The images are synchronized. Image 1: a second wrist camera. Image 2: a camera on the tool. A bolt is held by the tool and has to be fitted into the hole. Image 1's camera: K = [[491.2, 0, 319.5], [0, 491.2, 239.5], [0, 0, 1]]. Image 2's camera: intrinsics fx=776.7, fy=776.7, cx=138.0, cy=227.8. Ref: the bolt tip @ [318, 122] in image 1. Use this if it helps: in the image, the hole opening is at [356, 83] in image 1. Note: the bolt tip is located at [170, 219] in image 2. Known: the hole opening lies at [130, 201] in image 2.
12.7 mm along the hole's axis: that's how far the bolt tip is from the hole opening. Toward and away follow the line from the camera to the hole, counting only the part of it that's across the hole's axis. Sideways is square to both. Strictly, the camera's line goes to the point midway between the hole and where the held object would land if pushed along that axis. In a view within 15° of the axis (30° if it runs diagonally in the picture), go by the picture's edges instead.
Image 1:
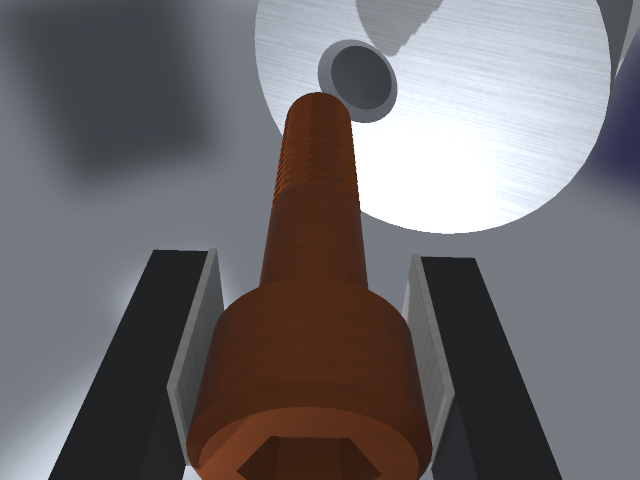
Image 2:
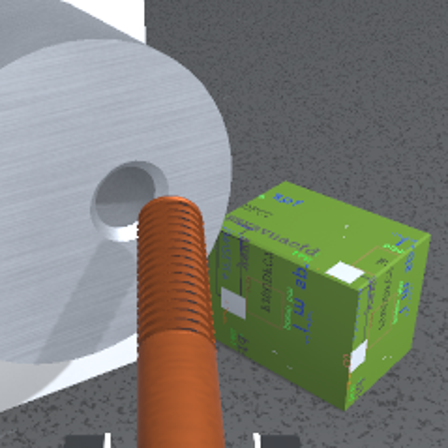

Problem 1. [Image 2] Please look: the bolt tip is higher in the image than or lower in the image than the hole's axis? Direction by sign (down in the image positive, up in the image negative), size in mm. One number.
-2
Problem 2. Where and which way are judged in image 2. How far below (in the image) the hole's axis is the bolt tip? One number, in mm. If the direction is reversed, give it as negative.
-2
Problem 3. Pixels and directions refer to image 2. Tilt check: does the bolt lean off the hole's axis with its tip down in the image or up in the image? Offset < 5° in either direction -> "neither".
Up
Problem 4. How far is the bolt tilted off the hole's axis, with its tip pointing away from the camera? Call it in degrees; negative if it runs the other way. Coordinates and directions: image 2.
10
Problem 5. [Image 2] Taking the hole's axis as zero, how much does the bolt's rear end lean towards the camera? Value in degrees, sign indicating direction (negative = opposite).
10
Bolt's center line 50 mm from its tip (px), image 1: [312, 327]
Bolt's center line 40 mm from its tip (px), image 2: [178, 404]
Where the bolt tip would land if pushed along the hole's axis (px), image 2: [137, 191]
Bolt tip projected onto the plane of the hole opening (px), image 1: [349, 90]
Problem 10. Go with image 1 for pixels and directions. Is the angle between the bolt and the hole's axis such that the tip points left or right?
Left
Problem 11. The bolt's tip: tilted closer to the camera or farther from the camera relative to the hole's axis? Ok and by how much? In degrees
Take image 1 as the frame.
Farther, 26°
